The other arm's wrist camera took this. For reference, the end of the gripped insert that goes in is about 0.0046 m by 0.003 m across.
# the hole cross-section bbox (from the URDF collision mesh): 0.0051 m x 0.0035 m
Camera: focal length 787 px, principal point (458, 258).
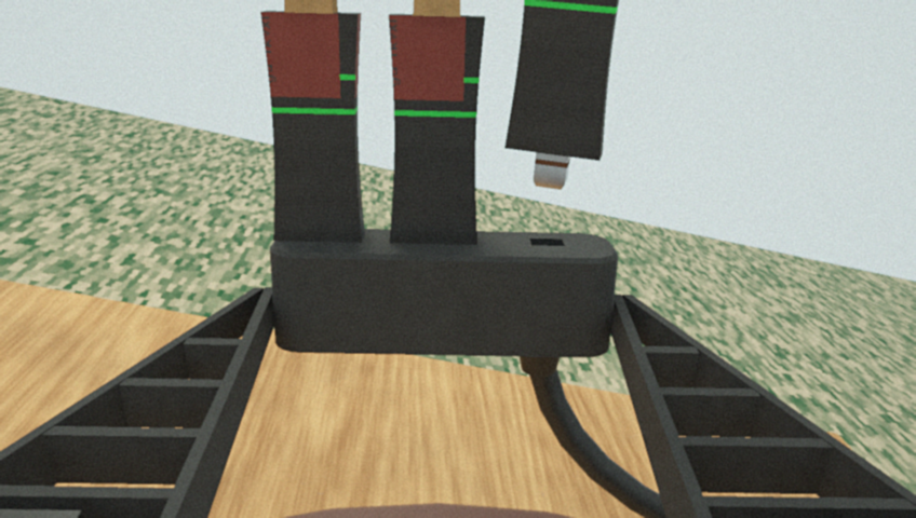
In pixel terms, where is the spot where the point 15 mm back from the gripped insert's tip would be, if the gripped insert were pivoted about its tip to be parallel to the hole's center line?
(556, 80)
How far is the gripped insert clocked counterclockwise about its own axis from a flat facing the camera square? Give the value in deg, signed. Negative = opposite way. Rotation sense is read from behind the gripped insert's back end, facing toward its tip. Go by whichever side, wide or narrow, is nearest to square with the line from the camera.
-6.7
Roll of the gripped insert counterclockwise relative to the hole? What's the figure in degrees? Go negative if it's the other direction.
-15.2
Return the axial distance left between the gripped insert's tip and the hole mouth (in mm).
10
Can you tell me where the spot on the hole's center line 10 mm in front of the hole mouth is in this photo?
(551, 179)
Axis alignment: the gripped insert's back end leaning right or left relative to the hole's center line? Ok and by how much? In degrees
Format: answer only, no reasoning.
2.9° right
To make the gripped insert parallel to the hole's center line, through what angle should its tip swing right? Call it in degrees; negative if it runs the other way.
2.9
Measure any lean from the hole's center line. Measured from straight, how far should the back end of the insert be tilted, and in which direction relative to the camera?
1.9°, away from the camera
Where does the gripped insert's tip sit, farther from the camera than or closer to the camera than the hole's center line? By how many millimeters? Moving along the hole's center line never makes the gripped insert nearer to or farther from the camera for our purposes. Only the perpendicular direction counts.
6 mm closer
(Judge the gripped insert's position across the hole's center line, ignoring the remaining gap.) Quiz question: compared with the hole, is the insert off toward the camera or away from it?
Toward it
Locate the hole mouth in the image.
(547, 242)
